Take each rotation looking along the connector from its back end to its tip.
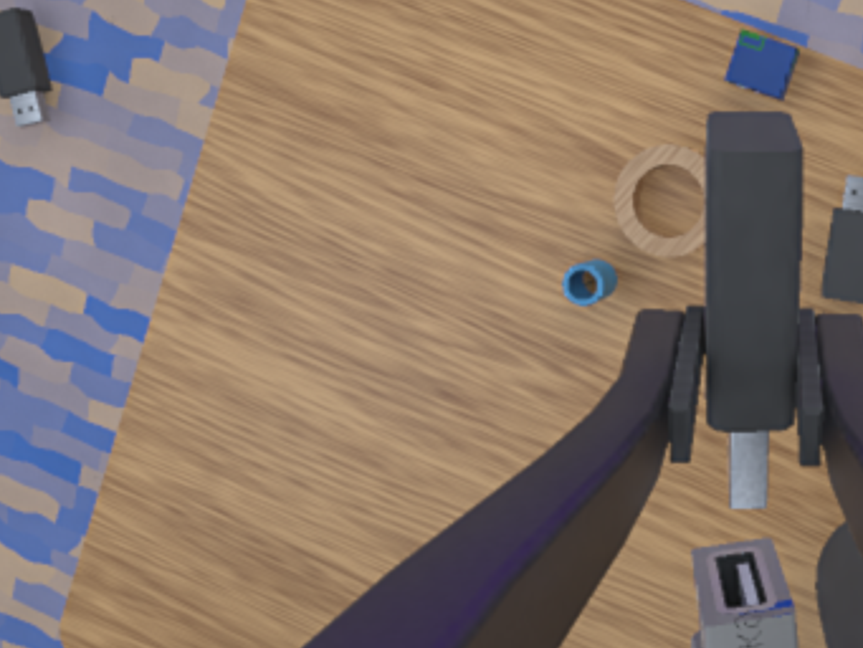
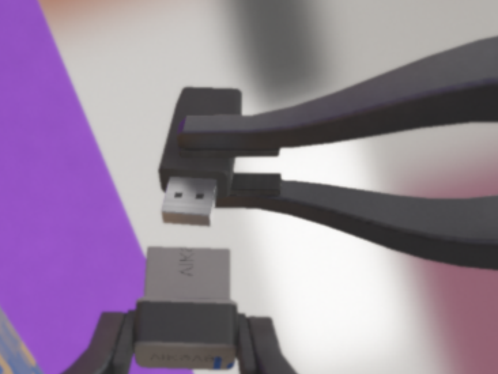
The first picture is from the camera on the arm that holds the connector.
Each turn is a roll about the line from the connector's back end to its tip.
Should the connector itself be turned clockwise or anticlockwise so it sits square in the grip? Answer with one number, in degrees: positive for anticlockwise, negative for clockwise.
-4.1
